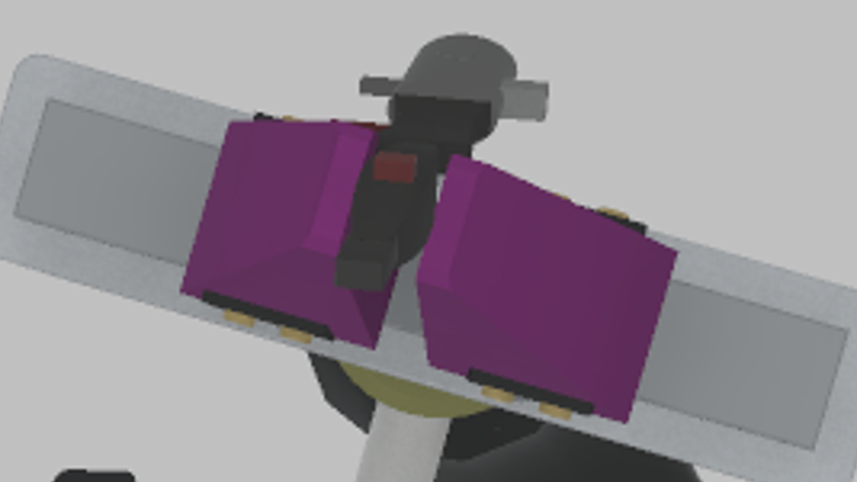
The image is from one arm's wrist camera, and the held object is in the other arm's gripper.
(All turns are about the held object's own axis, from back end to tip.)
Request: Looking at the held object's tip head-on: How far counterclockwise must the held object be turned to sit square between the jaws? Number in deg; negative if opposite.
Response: -12
